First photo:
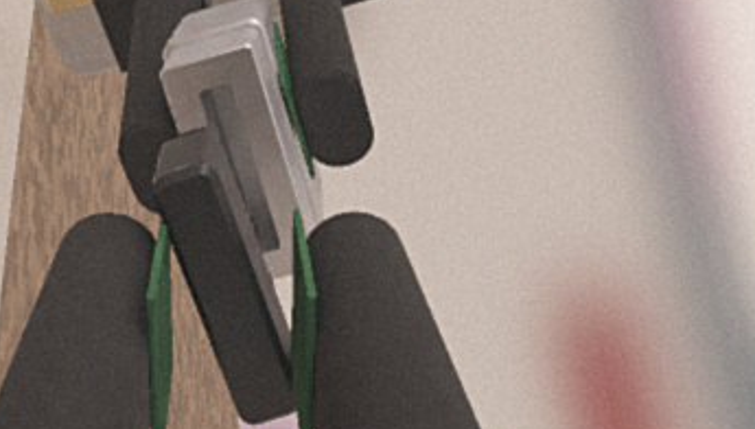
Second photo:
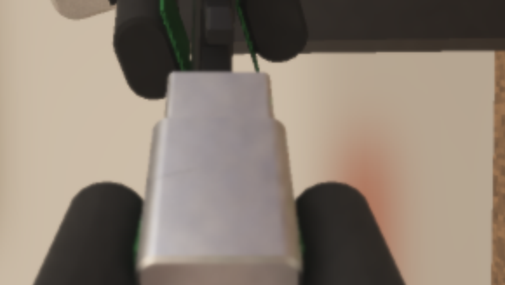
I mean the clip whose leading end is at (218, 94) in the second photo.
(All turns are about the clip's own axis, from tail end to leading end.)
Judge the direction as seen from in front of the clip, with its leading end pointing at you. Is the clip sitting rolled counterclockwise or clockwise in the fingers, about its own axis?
clockwise
